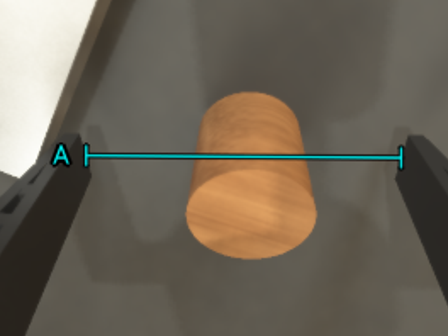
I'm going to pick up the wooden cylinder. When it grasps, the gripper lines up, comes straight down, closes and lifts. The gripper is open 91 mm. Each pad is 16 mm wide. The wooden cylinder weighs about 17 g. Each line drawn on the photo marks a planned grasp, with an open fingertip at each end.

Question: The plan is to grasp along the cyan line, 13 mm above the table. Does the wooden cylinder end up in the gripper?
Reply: Yes.
